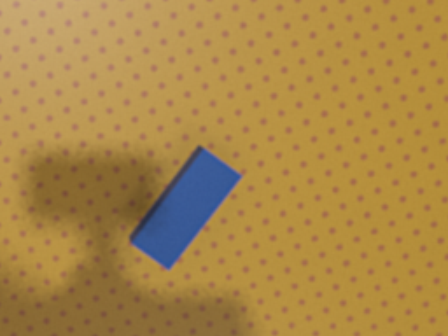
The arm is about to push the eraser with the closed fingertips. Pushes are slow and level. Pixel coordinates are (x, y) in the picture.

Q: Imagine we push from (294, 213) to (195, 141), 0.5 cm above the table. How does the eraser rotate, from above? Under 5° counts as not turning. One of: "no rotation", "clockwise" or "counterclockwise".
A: counterclockwise
